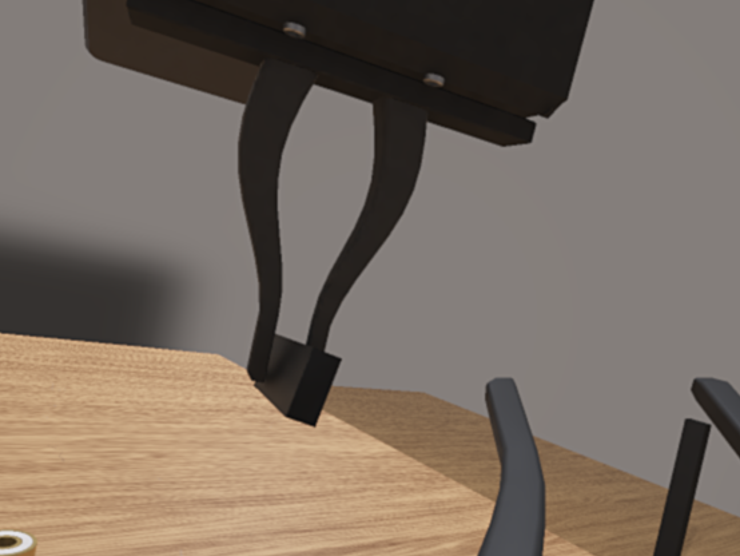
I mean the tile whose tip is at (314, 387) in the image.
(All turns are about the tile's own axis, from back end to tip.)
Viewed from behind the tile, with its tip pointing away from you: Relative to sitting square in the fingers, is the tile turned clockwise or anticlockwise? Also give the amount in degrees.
anticlockwise, 11 degrees

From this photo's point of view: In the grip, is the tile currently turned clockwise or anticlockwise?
clockwise

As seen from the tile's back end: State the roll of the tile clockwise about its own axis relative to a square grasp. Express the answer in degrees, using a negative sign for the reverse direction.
-11

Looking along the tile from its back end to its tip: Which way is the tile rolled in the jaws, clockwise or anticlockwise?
anticlockwise
